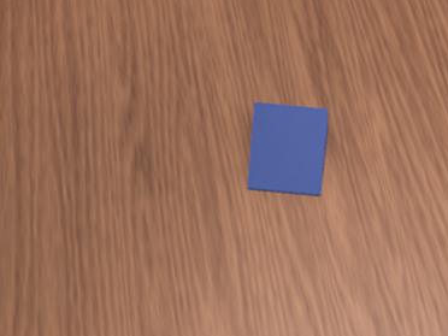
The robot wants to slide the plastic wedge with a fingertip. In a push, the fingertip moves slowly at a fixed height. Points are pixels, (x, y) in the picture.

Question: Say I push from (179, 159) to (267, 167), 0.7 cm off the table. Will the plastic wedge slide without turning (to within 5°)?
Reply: No
